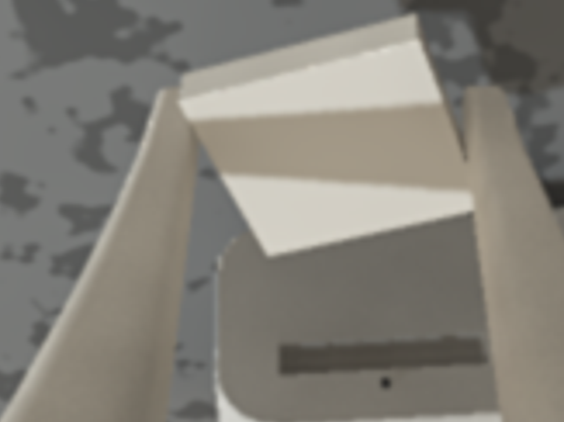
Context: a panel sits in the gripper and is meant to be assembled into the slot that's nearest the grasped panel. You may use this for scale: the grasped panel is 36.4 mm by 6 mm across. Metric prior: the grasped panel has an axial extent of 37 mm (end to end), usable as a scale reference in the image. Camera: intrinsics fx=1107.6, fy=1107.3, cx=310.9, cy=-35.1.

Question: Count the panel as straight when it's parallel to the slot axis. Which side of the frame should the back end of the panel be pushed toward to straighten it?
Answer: Right
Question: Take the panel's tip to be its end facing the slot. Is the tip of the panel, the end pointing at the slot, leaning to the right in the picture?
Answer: Yes
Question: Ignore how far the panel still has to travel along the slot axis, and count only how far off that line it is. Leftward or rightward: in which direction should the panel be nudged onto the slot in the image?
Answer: Rightward
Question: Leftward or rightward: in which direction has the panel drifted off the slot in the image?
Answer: Leftward
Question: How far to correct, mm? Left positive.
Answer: -2 mm
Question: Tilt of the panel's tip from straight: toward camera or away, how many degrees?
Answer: Away, 3°
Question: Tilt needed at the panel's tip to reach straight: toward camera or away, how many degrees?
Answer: Toward, 3°
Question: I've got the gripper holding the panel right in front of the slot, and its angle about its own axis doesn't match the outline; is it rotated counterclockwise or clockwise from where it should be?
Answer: It's rotated 4° clockwise from where it should be.
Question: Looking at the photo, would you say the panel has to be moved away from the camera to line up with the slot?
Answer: No
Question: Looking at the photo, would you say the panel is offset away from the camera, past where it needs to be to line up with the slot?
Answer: Yes
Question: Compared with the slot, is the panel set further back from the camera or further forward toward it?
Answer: Further back
